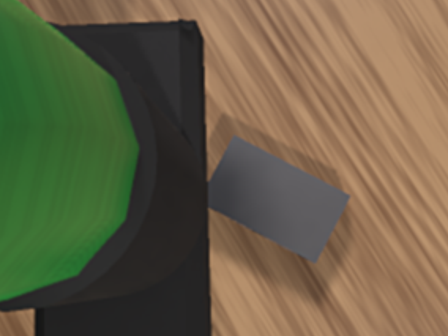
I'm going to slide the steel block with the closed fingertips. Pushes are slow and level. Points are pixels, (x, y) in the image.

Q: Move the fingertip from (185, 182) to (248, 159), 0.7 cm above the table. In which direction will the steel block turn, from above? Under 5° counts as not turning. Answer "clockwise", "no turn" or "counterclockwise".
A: clockwise
